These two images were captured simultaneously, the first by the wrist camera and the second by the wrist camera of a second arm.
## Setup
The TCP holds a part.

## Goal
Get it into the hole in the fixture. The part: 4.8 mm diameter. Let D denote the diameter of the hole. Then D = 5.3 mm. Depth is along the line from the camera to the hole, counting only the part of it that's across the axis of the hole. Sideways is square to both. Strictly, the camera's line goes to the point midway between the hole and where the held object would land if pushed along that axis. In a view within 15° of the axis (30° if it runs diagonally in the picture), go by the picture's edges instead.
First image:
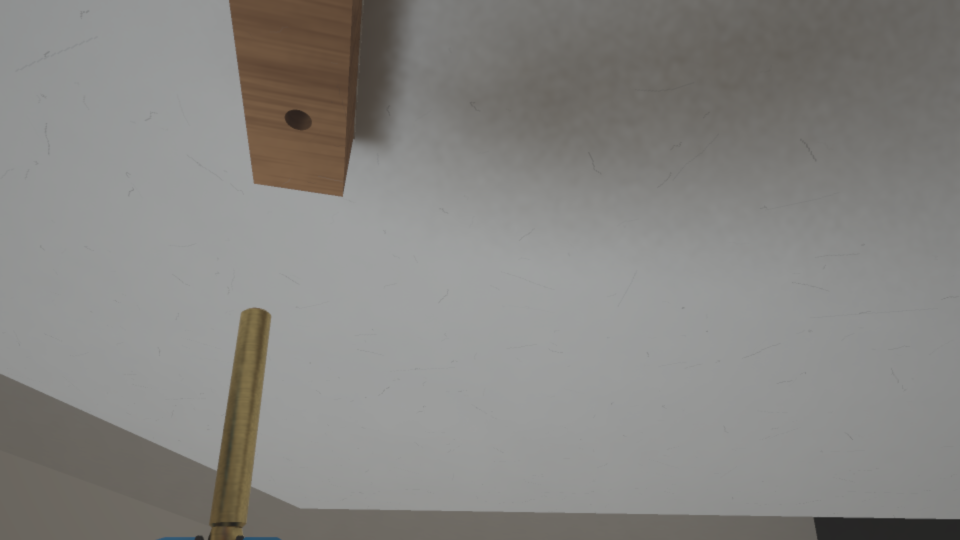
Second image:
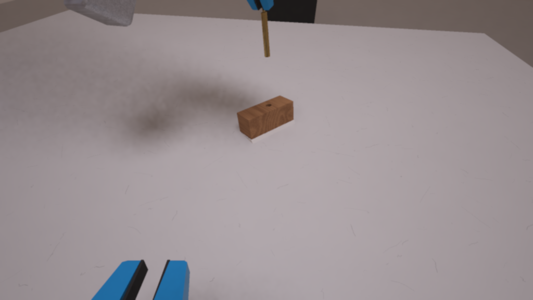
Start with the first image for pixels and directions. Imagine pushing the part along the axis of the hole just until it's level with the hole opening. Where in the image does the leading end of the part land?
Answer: (302, 134)

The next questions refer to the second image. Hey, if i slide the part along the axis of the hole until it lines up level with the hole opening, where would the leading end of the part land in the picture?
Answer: (271, 103)

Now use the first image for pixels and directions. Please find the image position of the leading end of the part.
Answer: (256, 312)

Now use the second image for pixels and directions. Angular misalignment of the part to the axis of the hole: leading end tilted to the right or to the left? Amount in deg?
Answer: 0 deg

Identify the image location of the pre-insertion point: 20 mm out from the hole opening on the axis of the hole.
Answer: (266, 84)

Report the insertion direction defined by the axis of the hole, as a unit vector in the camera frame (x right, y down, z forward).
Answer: [0.10, 0.80, 0.59]

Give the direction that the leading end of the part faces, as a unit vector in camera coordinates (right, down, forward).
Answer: [0.10, 0.86, 0.50]

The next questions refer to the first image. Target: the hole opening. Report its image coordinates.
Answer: (298, 120)

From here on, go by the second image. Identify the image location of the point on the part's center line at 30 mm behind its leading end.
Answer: (264, 15)

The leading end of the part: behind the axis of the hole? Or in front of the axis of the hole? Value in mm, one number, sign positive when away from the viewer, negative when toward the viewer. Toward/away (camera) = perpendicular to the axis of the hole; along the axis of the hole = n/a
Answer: 2.7

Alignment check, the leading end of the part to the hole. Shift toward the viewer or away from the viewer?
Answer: Toward

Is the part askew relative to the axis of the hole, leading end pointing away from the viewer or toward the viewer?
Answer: Toward

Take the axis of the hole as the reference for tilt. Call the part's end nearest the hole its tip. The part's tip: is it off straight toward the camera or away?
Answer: Toward, by 6°.

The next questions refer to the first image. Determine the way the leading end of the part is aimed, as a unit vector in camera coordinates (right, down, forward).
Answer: [-0.07, -0.86, 0.50]

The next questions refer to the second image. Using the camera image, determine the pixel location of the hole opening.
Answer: (268, 105)

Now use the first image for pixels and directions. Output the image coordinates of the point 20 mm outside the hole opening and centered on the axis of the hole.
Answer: (278, 194)

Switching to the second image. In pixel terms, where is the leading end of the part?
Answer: (267, 56)
